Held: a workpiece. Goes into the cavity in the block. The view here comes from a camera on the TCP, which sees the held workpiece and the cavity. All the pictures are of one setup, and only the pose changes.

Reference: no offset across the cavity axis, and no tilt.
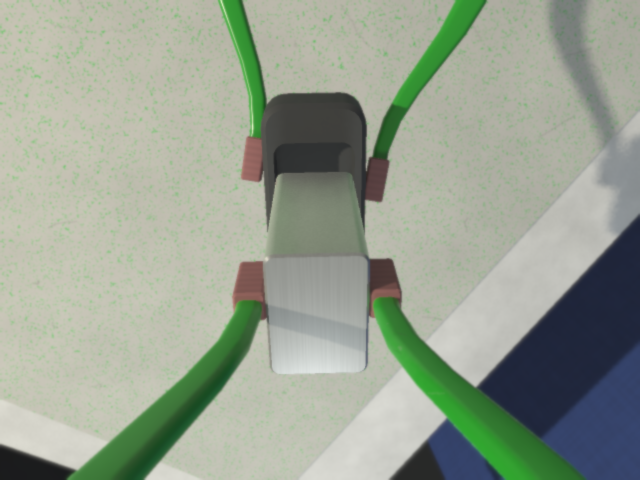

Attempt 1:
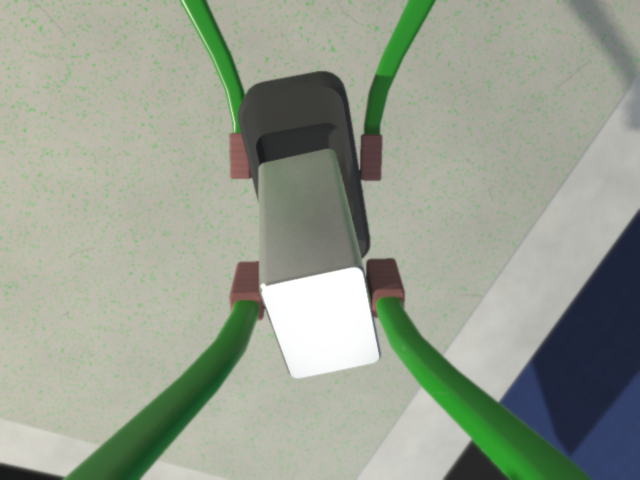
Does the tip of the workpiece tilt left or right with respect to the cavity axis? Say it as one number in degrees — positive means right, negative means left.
-5.1
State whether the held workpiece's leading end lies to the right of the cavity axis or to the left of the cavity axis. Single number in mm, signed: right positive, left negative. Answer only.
0.4
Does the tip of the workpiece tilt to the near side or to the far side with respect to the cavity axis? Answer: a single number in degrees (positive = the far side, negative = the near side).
-10.4
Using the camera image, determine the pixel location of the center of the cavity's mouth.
x=306, y=182
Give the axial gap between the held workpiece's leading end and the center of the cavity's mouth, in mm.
14.5 mm

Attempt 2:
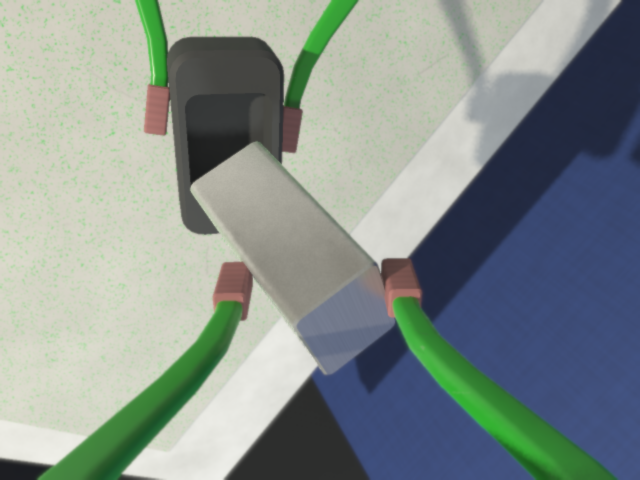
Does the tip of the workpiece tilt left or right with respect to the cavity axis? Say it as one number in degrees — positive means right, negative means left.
-15.9
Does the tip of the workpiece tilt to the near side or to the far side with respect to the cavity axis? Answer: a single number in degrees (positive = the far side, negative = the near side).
-14.2
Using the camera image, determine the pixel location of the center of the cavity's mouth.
x=230, y=148
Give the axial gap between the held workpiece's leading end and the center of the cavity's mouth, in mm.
27.1 mm

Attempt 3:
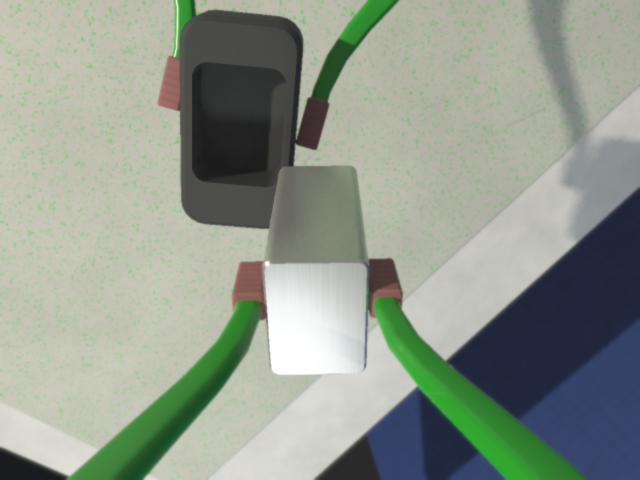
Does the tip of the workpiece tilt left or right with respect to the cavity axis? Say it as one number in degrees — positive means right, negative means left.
0.6
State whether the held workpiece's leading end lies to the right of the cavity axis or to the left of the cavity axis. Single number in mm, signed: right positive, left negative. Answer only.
26.9
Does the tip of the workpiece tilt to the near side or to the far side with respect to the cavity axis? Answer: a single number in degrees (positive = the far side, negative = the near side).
-3.9
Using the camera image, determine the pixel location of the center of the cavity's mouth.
x=237, y=127
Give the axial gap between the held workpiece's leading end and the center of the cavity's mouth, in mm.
7.6 mm

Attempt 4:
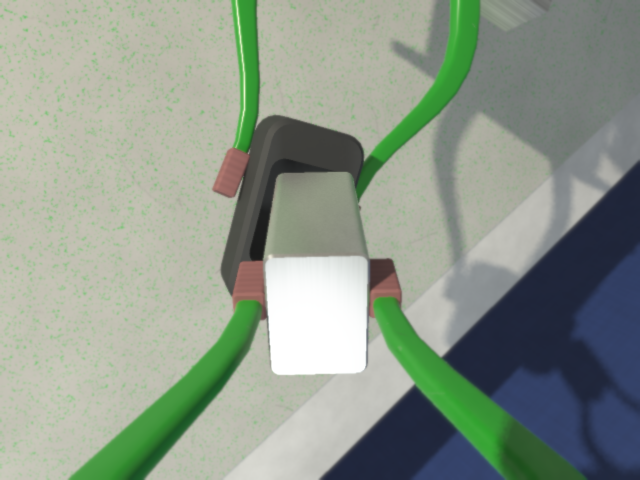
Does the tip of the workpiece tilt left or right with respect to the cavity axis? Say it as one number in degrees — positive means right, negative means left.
17.3
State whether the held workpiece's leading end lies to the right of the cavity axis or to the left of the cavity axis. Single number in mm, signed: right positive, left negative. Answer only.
1.1
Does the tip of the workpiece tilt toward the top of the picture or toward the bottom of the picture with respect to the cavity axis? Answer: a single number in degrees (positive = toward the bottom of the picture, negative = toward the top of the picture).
-9.5
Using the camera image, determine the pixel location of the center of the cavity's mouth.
x=299, y=218
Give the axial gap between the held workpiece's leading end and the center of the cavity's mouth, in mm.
13.5 mm
